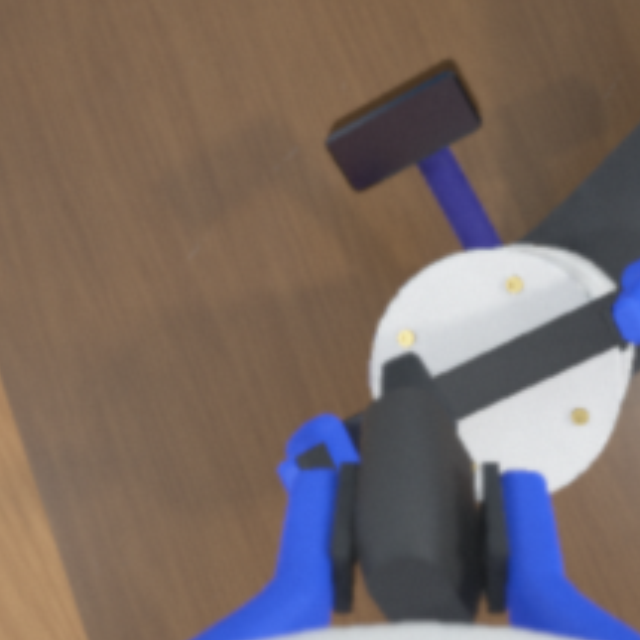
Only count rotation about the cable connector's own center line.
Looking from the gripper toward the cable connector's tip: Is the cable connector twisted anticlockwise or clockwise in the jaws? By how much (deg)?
27° anticlockwise
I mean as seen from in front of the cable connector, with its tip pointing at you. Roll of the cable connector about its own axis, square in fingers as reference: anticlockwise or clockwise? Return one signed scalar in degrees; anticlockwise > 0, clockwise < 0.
-27
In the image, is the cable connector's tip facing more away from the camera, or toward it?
away
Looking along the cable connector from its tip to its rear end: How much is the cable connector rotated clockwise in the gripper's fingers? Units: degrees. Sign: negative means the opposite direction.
27
